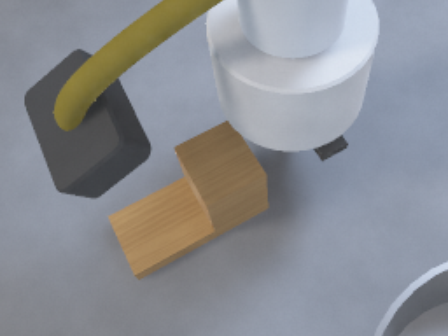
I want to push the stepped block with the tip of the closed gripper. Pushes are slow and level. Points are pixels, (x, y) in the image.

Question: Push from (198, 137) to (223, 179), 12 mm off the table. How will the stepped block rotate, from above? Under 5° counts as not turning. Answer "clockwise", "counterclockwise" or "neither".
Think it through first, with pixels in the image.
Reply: In the image, it goes mostly down.
The center of mass is at (209, 190). Projected to the push's height, it's at (211, 196).
The push's line passes right of the center of mass.
Pushing down, right of the center of mass, turns it clockwise.
Answer: clockwise
